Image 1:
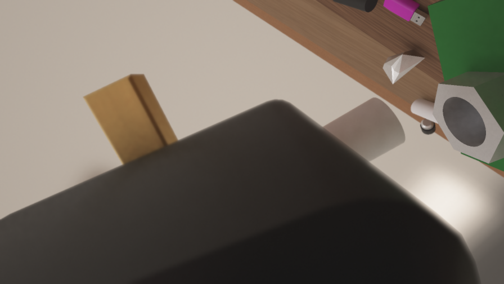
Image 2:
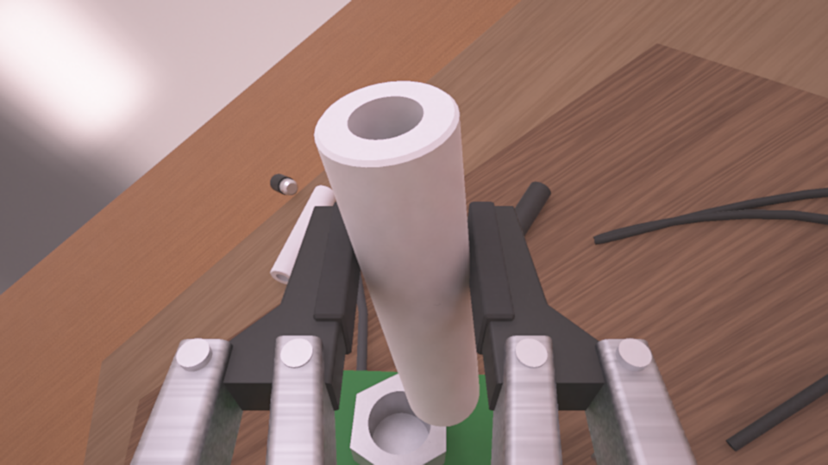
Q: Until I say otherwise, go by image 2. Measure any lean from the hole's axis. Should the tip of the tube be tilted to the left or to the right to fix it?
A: The tip should be tilted to the left.
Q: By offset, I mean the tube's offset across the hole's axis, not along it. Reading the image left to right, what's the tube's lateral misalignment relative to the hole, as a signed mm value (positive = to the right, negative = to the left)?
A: +13.9 mm
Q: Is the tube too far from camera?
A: No
